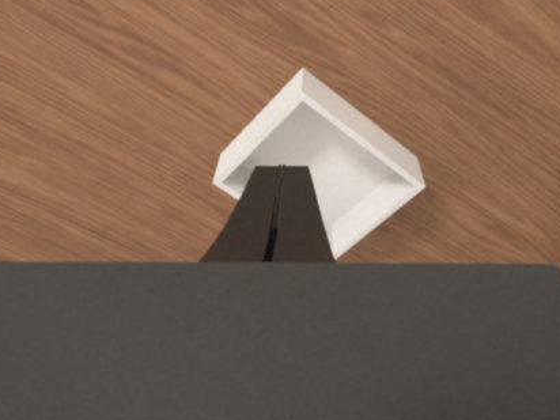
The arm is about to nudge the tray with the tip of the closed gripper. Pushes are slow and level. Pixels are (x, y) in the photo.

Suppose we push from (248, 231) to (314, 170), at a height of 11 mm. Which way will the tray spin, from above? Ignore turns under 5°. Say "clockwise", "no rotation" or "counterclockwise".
no rotation
